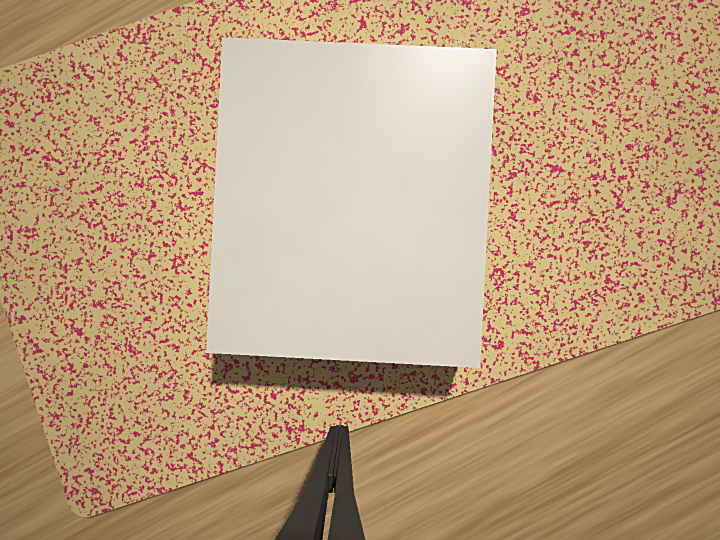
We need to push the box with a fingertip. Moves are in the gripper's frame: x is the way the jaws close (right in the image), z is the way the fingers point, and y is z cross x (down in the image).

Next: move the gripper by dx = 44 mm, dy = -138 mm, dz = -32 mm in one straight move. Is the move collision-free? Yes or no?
Yes

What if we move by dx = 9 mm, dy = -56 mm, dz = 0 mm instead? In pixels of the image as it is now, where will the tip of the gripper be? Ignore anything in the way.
(360, 304)

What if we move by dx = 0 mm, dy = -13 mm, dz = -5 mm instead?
(338, 409)
